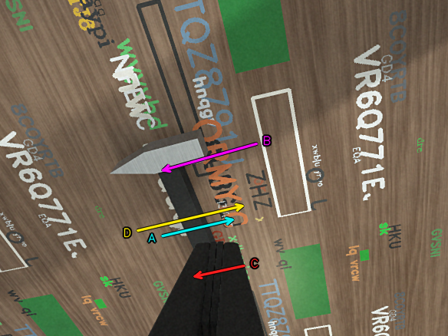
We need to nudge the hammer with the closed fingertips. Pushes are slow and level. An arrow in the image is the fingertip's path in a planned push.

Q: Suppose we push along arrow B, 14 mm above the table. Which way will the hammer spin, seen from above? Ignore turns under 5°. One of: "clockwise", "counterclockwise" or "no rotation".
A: no rotation
